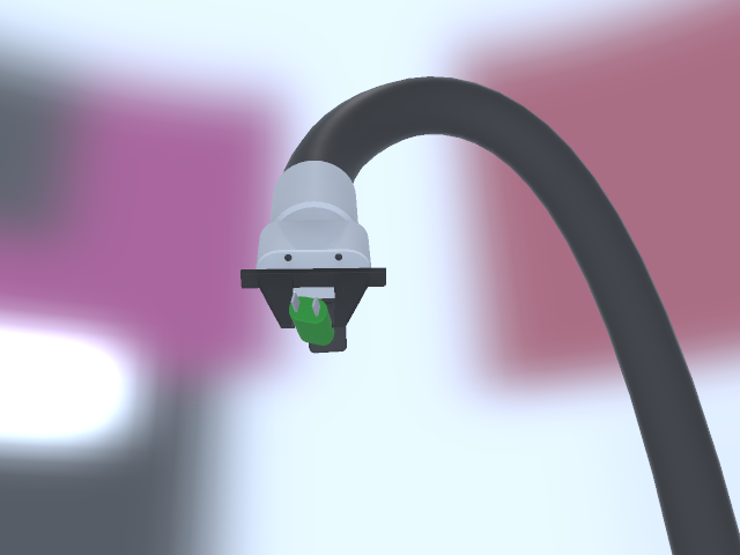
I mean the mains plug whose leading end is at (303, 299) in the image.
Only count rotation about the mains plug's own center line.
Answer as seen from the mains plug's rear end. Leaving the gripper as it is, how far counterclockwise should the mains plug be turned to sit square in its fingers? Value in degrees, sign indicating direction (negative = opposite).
-15
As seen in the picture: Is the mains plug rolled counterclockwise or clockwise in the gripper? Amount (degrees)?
Clockwise, 15 degrees
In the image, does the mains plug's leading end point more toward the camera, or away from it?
Toward
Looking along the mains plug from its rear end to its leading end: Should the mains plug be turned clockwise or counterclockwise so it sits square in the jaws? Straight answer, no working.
Clockwise
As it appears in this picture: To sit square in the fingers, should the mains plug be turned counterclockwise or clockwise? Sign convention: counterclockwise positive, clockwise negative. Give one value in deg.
15
